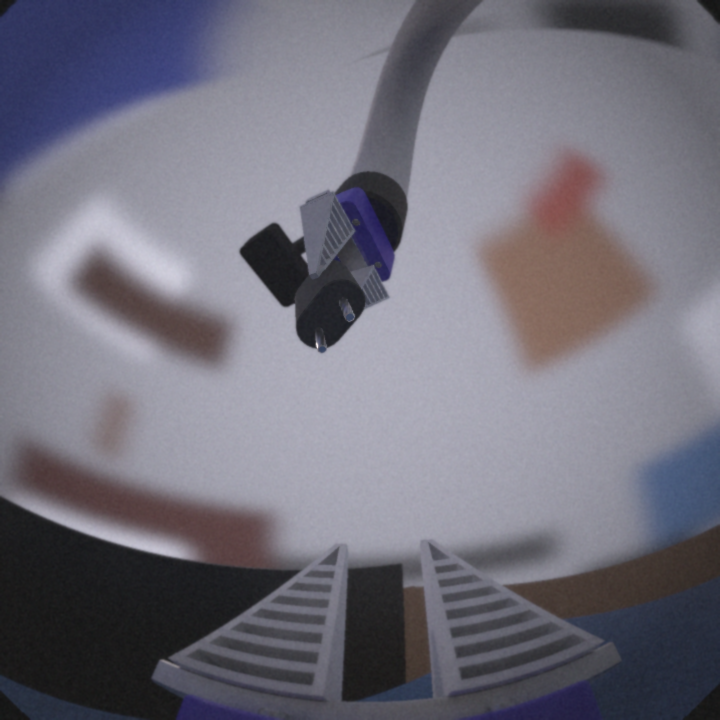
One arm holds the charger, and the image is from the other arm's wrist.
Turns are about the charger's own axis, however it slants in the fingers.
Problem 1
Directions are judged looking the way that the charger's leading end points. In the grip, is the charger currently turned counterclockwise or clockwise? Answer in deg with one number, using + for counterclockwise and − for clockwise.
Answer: -21
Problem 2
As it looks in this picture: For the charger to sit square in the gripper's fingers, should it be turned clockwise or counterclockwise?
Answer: clockwise
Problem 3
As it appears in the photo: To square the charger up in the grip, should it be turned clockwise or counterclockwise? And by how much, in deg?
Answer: clockwise, 21°
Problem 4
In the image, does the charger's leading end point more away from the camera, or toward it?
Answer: toward
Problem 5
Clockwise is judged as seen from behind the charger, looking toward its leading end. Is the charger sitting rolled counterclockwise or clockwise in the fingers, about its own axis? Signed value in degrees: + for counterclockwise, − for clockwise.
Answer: -21
